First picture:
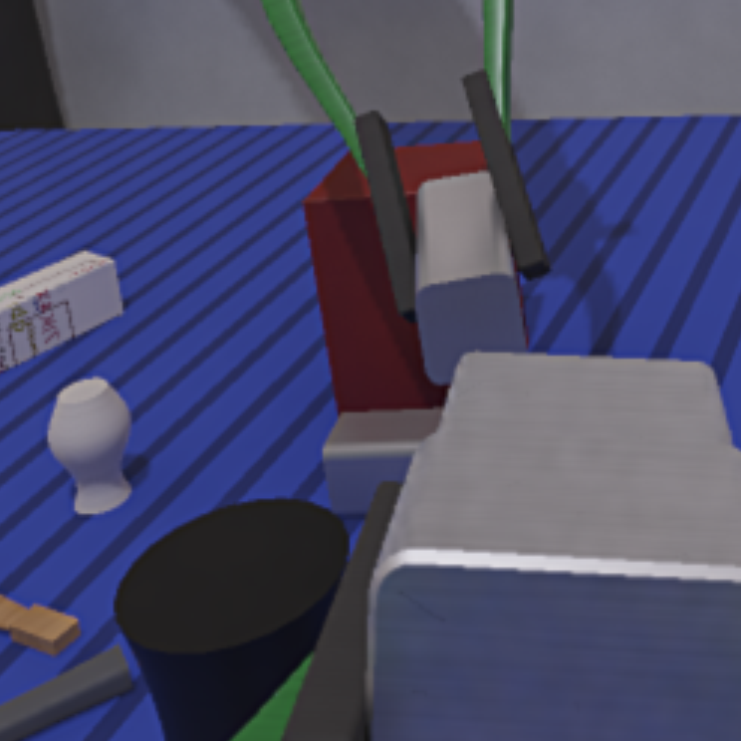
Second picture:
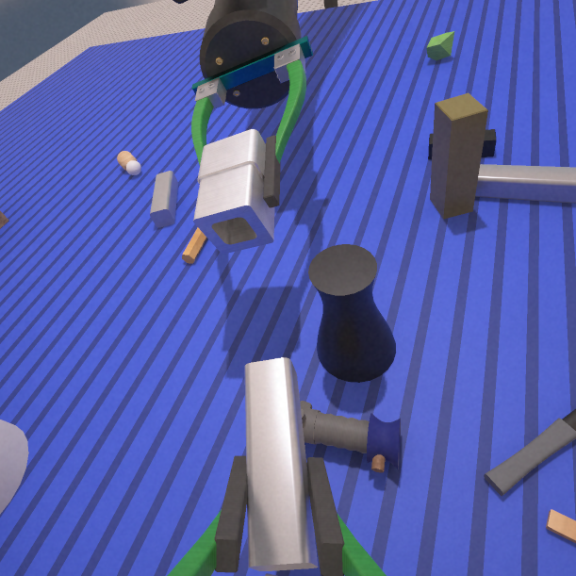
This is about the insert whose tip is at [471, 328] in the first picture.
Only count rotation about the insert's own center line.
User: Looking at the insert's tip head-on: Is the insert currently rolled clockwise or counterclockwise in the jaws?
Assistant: clockwise

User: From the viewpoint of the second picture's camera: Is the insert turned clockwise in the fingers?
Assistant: no

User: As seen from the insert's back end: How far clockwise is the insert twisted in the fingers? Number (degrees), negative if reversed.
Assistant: -12

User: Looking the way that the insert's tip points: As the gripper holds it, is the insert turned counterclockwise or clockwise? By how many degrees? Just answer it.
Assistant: 12° counterclockwise

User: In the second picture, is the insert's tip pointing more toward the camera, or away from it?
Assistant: away
